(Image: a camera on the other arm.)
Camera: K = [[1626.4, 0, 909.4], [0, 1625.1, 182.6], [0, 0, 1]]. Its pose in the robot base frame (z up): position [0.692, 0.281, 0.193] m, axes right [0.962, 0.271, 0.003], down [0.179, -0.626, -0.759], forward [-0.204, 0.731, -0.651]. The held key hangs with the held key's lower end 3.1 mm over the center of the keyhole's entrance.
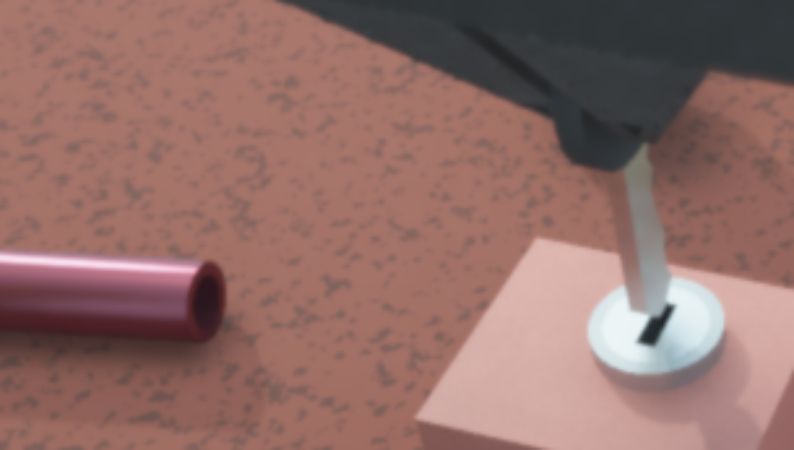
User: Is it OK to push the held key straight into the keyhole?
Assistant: Yes. It's lined up and straight, so push it straight in.
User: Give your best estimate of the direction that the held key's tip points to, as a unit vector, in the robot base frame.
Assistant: [0.00, 0.02, -1.00]
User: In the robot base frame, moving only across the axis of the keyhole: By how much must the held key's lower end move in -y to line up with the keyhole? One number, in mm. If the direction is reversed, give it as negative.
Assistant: -0.1
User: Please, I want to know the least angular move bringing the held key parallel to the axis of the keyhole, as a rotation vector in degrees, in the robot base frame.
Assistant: [-1, 0, 0]
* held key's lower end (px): [653, 307]
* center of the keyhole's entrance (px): [656, 323]
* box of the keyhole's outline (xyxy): [633, 300, 678, 348]
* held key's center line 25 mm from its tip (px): [631, 166]
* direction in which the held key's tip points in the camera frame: [0.00, 0.75, 0.67]
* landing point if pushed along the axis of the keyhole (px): [656, 324]
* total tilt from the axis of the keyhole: 1°
